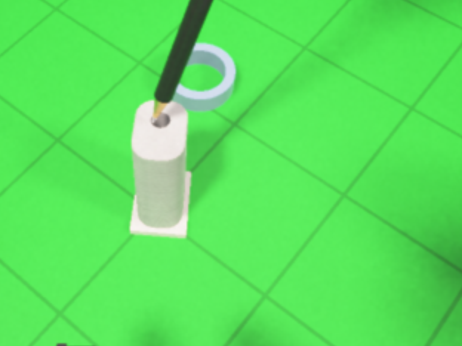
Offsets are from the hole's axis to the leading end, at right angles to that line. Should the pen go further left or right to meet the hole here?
right

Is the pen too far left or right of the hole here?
left

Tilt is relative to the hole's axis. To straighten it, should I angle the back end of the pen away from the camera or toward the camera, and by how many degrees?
Toward the camera, 4 degrees

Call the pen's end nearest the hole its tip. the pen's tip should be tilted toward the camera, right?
no

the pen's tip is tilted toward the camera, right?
yes

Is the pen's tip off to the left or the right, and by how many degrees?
The left, 17°

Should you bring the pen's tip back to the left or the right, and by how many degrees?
The right, 17°

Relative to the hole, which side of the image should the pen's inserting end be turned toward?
Right

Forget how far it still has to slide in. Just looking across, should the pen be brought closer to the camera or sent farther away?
farther away
